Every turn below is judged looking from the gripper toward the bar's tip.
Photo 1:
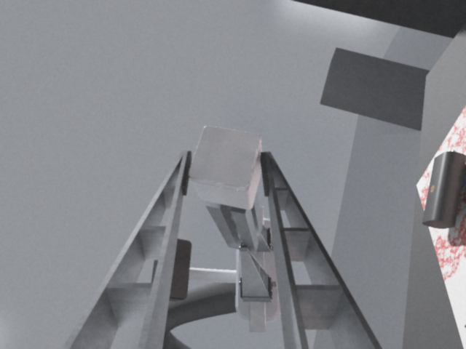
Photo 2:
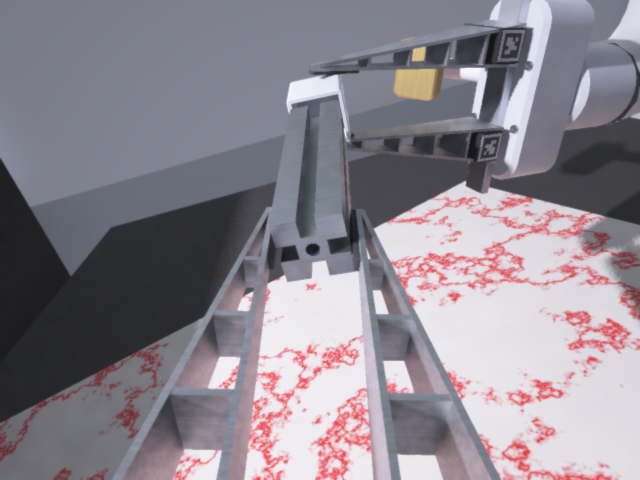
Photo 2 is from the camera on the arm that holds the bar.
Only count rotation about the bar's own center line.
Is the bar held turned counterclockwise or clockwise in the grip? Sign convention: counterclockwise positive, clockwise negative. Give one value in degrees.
14
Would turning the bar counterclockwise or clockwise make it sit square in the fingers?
clockwise
